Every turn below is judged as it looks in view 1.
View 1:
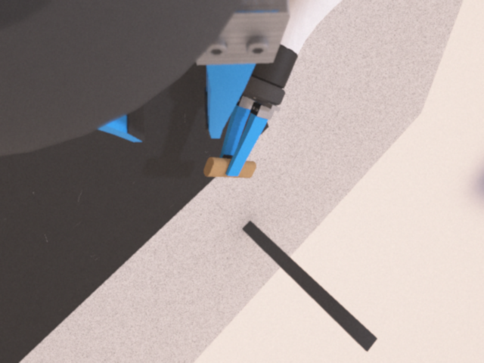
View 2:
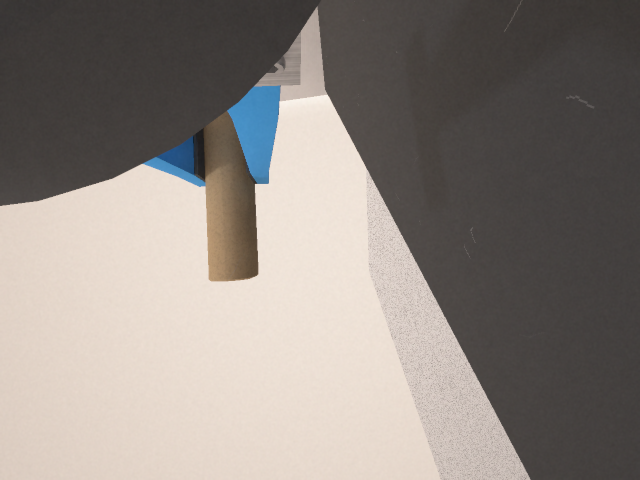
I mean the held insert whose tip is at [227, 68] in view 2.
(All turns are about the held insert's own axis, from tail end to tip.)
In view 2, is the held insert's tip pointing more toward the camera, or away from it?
Away
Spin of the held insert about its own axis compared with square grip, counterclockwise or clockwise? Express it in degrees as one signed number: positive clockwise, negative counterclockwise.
3
